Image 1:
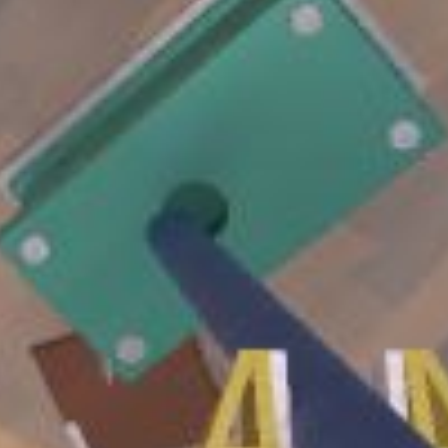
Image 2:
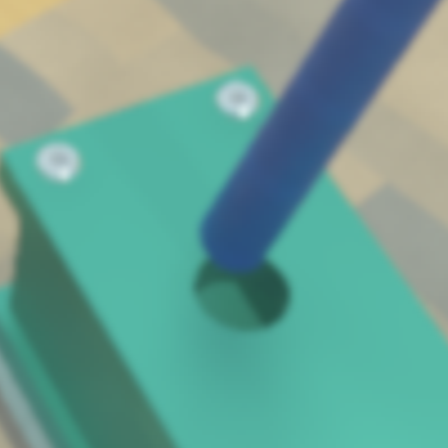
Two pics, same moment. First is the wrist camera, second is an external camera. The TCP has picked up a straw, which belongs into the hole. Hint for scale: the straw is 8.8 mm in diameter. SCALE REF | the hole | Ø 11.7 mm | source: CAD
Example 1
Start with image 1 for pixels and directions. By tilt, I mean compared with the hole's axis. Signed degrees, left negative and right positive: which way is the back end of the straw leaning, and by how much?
+7°
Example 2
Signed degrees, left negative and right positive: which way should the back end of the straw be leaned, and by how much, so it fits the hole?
-7°
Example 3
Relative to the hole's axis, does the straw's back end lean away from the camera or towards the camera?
Towards
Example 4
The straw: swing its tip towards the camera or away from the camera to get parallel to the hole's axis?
Towards
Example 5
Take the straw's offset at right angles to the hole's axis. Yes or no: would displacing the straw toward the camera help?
Yes
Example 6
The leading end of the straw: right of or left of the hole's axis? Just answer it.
Left
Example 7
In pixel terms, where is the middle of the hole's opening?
(194, 213)
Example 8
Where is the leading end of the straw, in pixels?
(171, 234)
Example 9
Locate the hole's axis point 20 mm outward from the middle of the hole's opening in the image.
(200, 255)
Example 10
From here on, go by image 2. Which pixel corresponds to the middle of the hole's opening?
(242, 290)
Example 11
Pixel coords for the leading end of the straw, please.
(233, 238)
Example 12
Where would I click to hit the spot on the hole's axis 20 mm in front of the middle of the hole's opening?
(264, 185)
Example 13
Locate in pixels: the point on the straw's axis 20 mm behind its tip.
(287, 155)
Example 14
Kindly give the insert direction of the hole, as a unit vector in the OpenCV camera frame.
[-0.05, 0.75, 0.66]
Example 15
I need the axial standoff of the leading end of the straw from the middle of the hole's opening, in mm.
3.8
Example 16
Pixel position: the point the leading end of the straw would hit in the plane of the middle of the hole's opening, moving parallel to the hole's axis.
(229, 258)
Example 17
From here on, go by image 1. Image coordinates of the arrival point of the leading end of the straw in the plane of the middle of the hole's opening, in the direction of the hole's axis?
(170, 226)
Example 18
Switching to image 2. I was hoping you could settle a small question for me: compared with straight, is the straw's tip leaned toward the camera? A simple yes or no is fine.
No
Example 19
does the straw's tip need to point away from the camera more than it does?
no
